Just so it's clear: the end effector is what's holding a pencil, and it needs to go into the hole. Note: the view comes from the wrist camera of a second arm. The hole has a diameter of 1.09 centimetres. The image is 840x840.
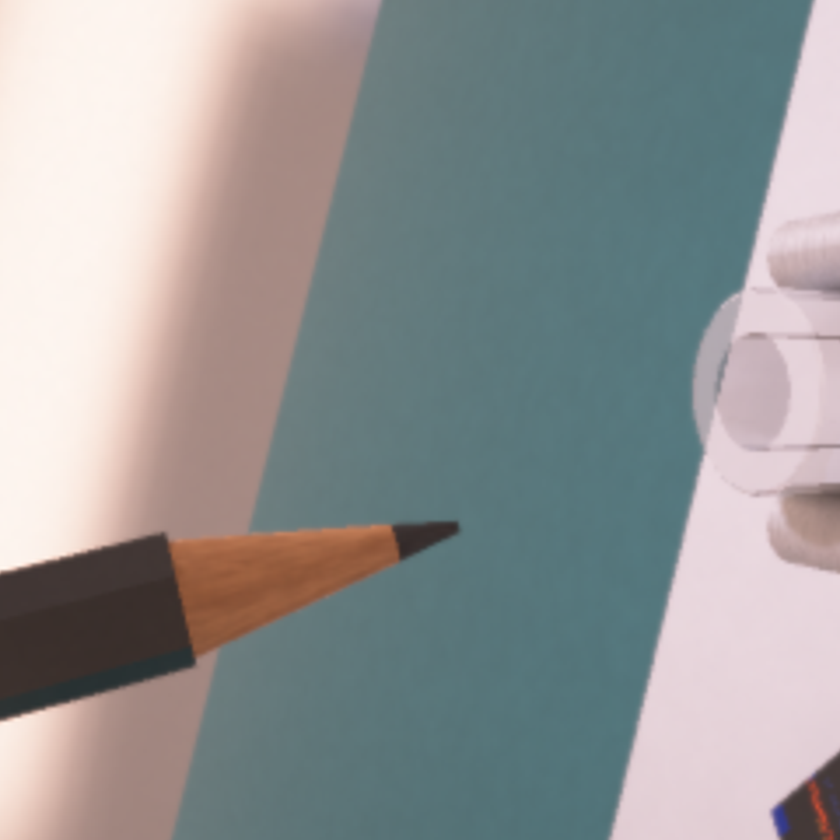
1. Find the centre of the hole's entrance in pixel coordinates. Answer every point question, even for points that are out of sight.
[751, 391]
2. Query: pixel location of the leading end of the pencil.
[457, 526]
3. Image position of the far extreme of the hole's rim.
[716, 395]
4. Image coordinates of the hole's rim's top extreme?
[749, 333]
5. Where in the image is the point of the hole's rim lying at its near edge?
[790, 388]
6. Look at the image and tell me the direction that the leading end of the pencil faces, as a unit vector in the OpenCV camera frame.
[0.90, -0.21, 0.37]
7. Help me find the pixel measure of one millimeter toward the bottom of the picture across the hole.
10.9
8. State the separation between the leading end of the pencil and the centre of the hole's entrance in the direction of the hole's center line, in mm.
29.4 mm
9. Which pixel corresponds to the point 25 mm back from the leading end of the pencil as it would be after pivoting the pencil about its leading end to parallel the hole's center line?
[115, 549]
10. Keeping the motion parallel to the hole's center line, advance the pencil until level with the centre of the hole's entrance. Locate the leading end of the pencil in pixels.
[751, 507]
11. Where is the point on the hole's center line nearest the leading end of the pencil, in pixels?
[457, 391]
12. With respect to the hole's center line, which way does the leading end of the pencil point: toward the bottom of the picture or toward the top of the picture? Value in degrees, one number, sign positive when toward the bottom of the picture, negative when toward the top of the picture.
-11
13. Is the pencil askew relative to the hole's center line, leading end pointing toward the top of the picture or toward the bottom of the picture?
up
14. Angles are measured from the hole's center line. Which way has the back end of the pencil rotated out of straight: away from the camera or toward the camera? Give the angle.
Away from the camera, 11°
